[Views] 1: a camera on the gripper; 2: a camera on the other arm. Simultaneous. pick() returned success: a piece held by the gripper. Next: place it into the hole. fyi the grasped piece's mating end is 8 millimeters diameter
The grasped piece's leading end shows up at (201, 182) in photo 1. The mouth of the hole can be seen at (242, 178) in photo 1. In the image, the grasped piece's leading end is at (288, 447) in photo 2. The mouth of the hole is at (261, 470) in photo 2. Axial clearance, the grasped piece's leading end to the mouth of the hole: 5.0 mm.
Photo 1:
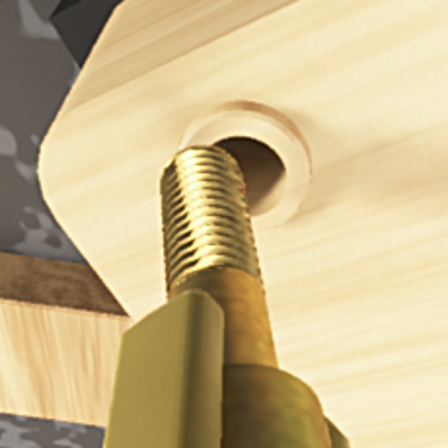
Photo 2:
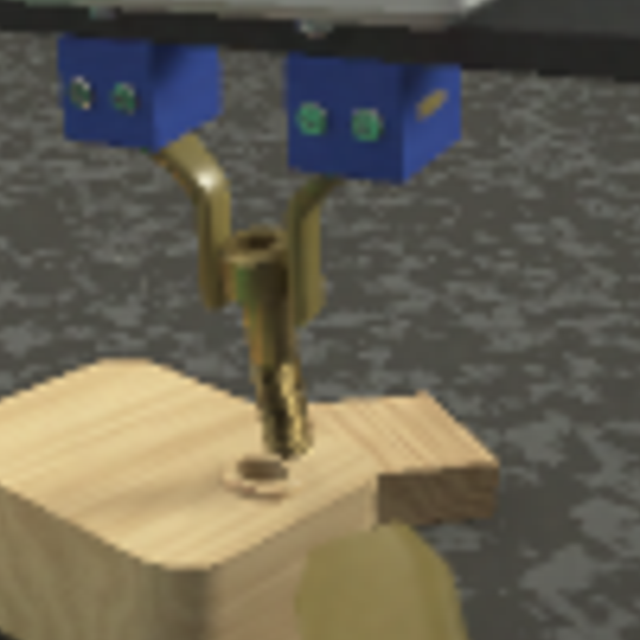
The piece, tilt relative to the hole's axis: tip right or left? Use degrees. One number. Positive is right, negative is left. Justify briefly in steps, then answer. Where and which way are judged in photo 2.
Tip at (288, 447)
30 mm back along its center line: (263, 286)
If it were straight, that would be at (300, 277)
The difference has a component of 35.6 px left
At about 6.5 px/mm, that's 35.6 / 6.5 = 5.5 mm
Its back end leans asin(5.5 / 30) = 11° that way, so its tip points right
So: +11
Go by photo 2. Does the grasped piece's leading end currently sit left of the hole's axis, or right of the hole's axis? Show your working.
Tip at (288, 447), hole at (261, 470)
Gap along the axis ≈ 5.0 mm
Pushed straight in, it lands at (286, 474)
Its miss has a component of 25.1 px right
Scale that way ≈ 6.16 px/mm
Offset = 25.1 / 6.16 = 4.1 mm
So: right
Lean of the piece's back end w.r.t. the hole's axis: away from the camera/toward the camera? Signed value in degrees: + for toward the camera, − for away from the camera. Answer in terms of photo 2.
+6
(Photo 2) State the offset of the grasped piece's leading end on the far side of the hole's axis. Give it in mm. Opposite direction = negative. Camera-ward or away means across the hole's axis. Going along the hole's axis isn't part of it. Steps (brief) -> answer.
Photo 2: tip at (288, 447), hole at (261, 470)
Photo 1: tip at (201, 182), hole at (242, 178)
Let g be the gap along the axis, d the offset away from photo 2's camera, and s the offset to the right in photo 2
s ≈ 4.1 mm
In photo 2 it looks 4.1 mm out along the axis: 0.89 g + 0.46 d = 4.1
In photo 1 it looks 1.1 mm out along the axis: 0.53 g + 0.81 d - 0.25 s = 1.1
Solving: g = 4.9 mm, d = -0.6 mm
So: -0.6
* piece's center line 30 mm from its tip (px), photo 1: (231, 428)
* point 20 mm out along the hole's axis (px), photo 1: (216, 312)
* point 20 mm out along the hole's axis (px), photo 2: (268, 360)
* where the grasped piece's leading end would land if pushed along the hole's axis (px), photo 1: (208, 153)
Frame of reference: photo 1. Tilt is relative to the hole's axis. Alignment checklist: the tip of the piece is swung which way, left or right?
left
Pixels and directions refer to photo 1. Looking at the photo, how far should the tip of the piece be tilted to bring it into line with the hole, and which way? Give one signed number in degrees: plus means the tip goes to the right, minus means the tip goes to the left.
12°
